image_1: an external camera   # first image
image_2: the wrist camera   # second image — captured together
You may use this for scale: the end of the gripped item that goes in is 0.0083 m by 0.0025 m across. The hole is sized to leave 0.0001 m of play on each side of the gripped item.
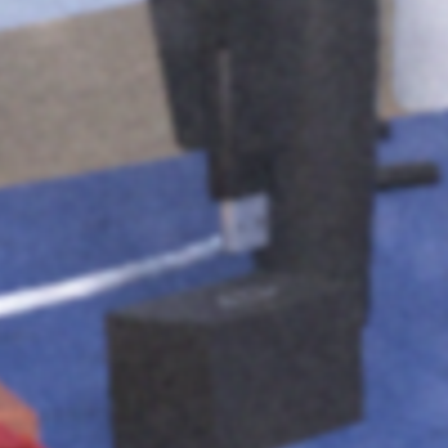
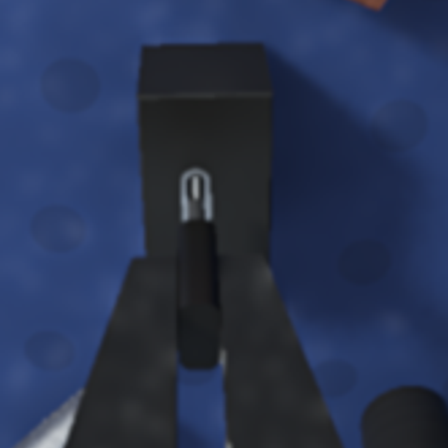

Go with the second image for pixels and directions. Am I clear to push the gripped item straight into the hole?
Yes. It's lined up and straight, so guide it straight in.
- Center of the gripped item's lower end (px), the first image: (244, 248)
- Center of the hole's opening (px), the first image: (246, 295)
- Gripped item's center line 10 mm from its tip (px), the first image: (240, 173)
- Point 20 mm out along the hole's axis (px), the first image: (239, 146)
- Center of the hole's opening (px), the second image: (196, 199)
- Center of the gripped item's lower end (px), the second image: (196, 222)
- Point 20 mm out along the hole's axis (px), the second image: (197, 276)
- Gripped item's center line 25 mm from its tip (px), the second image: (199, 329)
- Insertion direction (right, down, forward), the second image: [-0.02, -0.53, 0.85]
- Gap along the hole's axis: 6.4 mm
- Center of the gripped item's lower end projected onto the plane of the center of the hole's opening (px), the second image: (196, 199)
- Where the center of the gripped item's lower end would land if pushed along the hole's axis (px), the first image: (246, 295)
